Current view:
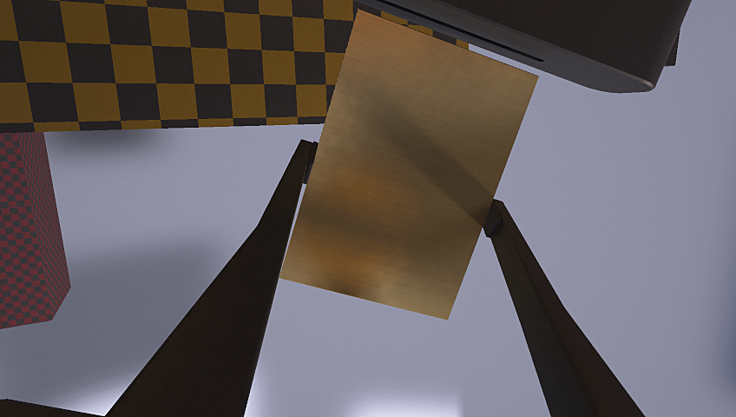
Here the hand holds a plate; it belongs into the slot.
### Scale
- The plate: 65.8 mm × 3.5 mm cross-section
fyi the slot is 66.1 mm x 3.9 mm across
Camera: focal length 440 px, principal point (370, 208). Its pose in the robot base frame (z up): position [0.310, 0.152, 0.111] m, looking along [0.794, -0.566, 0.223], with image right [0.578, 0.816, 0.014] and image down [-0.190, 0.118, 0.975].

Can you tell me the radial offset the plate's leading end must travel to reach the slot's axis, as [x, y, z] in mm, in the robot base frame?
[0.1, 0.0, 0.0]

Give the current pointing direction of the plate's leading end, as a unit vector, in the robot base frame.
[0.22, 0.24, -0.95]

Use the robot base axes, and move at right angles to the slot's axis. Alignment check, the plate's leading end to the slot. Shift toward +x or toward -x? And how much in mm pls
0.1 mm +x

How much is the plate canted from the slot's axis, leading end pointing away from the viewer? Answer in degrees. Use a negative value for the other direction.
0.1

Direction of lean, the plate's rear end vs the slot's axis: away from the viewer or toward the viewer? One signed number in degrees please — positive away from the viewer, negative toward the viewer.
-0.1

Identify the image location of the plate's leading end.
(450, 44)

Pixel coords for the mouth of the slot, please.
(456, 28)

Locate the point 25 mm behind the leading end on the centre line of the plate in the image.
(426, 116)

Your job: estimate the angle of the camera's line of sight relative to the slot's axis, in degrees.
76.0

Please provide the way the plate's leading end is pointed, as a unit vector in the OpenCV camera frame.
[0.30, -0.94, -0.17]

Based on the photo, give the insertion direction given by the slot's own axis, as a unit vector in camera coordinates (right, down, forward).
[0.30, -0.94, -0.18]

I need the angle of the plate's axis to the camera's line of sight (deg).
77.6

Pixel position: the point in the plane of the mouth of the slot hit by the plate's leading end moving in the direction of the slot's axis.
(456, 28)

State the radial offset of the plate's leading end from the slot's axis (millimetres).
0.1
